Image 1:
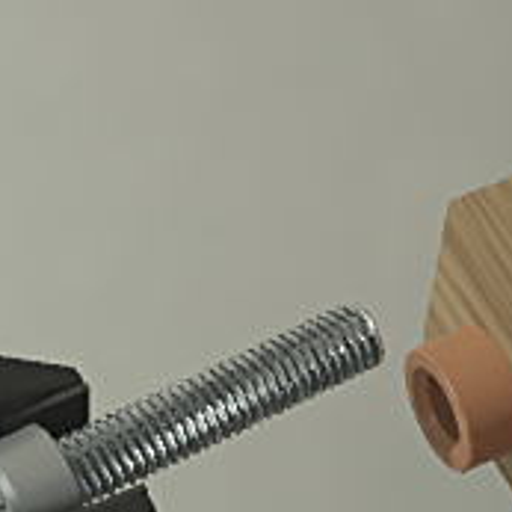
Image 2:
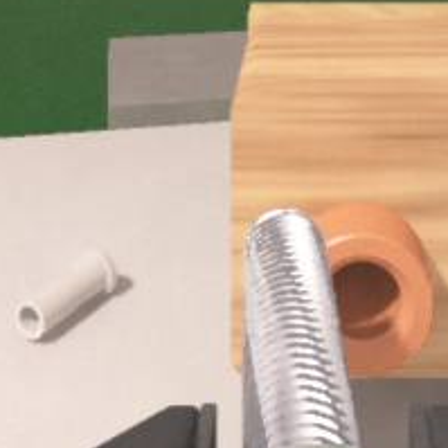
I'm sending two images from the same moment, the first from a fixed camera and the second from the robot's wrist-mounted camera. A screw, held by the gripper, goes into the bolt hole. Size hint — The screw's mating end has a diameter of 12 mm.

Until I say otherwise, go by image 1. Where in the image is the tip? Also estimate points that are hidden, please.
(365, 332)
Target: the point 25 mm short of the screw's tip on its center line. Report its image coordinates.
(233, 395)
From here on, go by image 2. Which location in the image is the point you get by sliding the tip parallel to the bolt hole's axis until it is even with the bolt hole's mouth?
(285, 221)
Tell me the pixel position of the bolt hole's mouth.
(362, 307)
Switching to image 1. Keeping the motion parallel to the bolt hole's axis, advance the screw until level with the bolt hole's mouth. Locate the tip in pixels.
(409, 314)
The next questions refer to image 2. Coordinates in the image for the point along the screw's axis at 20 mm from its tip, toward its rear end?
(290, 323)
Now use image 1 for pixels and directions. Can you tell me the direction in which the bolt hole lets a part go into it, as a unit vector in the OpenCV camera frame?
[0.86, -0.36, 0.36]
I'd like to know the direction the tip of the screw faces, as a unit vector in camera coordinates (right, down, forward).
[0.82, -0.39, 0.42]
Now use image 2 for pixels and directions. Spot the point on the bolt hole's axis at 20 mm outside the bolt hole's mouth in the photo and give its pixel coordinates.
(370, 391)
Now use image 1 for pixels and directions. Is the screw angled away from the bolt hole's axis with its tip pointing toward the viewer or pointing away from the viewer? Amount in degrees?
3° away
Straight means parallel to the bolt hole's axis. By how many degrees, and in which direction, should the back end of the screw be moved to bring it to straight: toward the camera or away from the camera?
3°, away from the camera
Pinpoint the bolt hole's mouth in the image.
(436, 411)
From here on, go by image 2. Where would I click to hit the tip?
(284, 248)
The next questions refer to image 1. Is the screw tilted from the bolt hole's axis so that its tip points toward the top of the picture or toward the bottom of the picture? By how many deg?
3° up
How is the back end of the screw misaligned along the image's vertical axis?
Tilted down
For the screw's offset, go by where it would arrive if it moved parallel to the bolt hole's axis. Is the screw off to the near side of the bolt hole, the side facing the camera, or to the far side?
near
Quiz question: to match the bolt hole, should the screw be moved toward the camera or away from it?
Away from it
